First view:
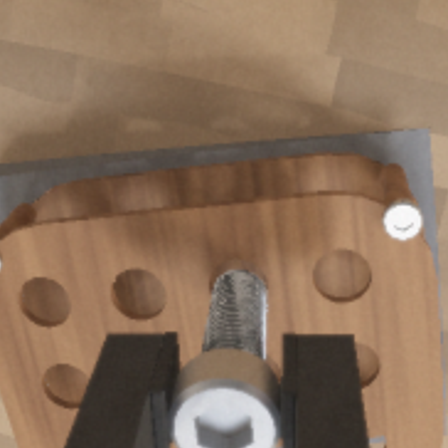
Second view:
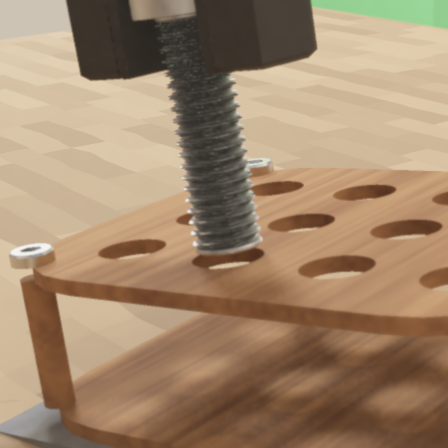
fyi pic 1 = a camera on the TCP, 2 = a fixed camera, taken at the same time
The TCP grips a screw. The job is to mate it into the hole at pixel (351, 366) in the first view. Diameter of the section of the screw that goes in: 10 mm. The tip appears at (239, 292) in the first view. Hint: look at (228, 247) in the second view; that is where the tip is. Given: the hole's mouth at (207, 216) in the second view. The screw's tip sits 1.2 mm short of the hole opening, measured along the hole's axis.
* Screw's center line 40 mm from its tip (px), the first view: (225, 421)
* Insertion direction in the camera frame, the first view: [0.05, -0.36, 0.93]
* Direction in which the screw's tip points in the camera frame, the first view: [0.00, -0.36, 0.93]
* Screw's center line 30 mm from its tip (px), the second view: (193, 34)
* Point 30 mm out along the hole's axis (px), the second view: (181, 29)
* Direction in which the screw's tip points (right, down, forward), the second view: [0.15, 0.94, 0.31]
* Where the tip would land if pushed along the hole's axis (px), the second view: (229, 255)
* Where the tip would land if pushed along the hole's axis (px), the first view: (240, 289)
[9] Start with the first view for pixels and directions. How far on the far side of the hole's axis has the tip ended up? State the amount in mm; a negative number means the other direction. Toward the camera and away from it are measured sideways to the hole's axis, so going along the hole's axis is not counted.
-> -14
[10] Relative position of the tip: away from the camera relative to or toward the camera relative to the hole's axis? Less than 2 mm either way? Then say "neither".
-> Toward
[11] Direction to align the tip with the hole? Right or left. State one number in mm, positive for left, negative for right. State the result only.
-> -21
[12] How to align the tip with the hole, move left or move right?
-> Right
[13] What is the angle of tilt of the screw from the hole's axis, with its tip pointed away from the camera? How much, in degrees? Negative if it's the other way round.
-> 0
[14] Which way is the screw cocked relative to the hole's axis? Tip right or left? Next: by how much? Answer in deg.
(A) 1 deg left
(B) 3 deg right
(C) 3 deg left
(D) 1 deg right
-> C
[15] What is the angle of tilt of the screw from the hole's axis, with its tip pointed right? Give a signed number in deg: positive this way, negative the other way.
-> -3
